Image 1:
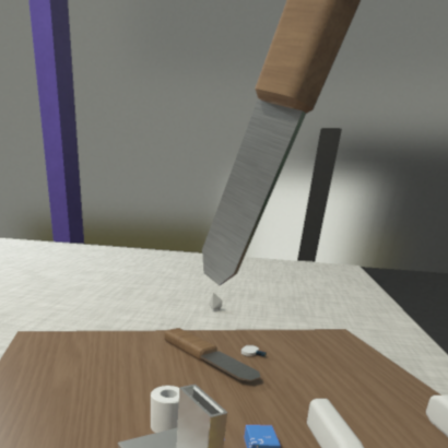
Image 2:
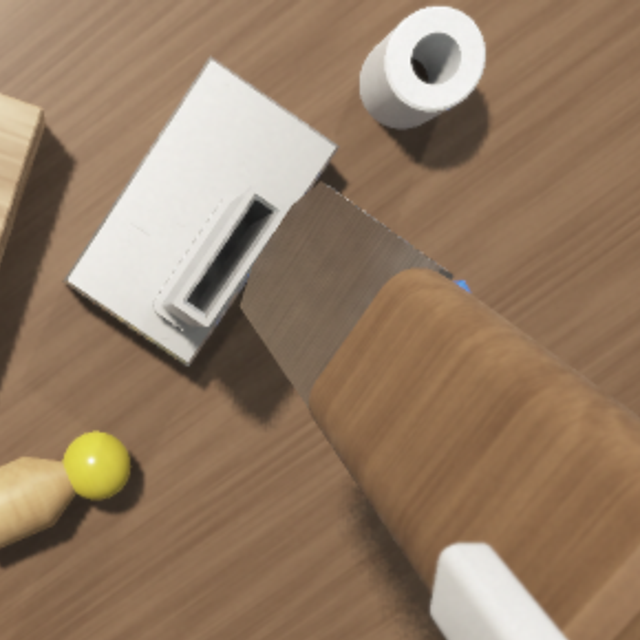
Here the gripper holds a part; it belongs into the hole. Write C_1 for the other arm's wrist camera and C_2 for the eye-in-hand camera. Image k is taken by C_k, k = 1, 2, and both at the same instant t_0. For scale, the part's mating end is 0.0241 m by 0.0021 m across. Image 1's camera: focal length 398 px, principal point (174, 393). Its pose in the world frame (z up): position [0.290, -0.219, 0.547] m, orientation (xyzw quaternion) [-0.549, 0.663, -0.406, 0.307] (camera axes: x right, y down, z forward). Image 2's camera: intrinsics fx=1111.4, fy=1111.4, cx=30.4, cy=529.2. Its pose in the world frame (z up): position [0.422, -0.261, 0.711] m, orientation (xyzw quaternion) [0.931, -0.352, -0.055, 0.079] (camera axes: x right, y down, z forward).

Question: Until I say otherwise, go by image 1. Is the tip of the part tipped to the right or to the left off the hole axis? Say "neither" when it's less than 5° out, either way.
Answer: Left
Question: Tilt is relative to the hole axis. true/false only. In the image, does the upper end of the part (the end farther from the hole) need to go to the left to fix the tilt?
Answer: true
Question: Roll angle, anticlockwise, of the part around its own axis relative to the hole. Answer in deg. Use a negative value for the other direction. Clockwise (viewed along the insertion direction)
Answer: +4
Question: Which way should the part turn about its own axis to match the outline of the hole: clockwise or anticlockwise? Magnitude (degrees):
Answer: Clockwise, 4°
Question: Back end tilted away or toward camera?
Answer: toward
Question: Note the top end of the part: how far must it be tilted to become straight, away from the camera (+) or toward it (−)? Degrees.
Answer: 3°
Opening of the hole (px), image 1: (202, 399)
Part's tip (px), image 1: (211, 279)
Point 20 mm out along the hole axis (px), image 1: (205, 363)
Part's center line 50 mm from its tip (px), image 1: (263, 150)
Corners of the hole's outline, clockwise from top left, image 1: (185, 388), (193, 386), (221, 411), (212, 413)
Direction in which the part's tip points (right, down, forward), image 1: [-0.32, 0.79, 0.53]
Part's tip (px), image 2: (274, 237)
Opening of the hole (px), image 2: (230, 256)
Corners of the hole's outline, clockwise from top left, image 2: (256, 198), (274, 211), (205, 313), (186, 300)
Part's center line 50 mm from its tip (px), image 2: (355, 322)
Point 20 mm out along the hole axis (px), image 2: (242, 251)
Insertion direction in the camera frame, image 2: [0.05, -0.19, 0.98]
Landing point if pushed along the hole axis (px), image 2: (230, 256)
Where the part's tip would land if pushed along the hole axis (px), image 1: (202, 399)
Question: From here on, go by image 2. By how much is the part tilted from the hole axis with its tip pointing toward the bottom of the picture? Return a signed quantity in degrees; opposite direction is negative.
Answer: -17
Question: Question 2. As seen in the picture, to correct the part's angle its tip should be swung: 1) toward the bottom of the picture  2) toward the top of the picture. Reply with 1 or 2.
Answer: 1
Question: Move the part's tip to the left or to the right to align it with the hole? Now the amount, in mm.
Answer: Right, 0.1 mm
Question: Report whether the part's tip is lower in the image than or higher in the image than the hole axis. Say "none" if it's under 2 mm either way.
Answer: none
